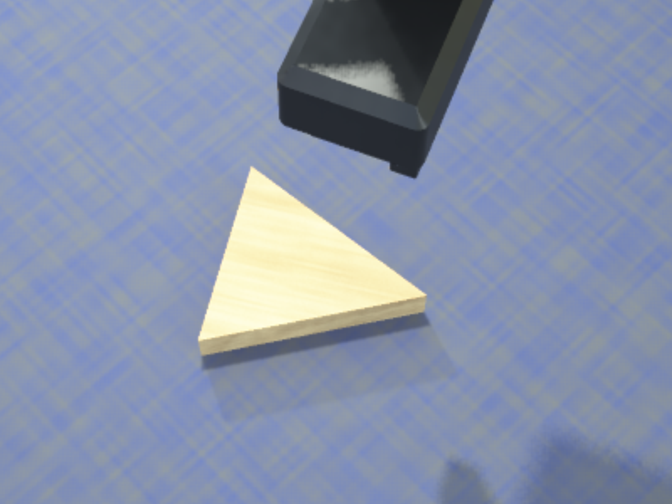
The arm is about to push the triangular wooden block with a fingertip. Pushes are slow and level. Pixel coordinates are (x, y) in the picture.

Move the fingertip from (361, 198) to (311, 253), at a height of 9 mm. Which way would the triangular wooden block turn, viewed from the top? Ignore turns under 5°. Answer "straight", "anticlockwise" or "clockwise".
straight
